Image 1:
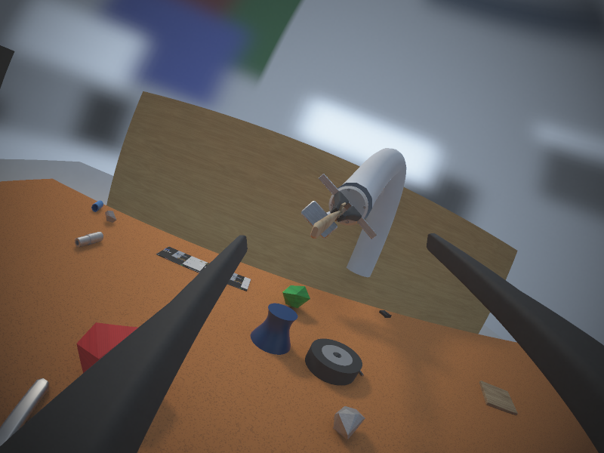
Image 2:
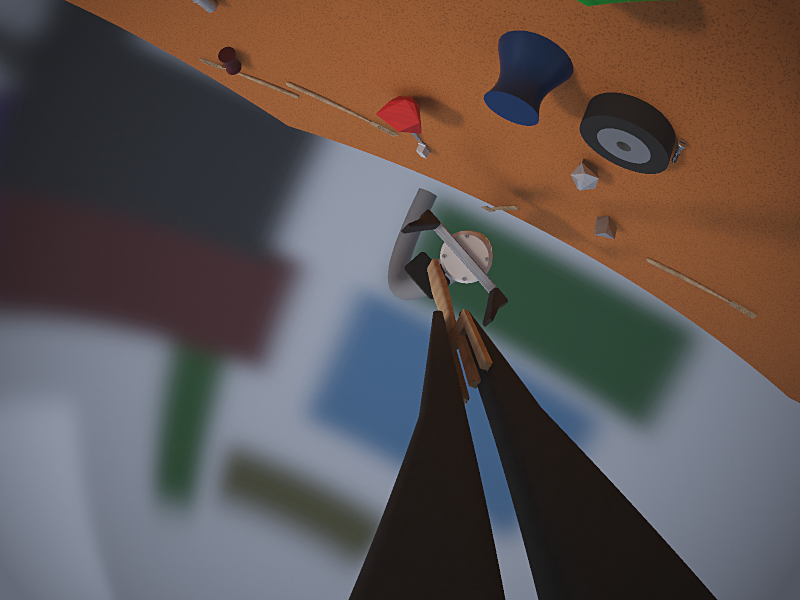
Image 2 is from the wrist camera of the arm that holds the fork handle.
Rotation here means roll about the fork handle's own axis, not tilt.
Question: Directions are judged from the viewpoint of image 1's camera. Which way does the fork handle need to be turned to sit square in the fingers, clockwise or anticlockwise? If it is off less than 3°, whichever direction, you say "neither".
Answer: Clockwise
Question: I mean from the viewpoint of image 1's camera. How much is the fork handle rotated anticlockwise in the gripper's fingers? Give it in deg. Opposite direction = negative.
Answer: 27
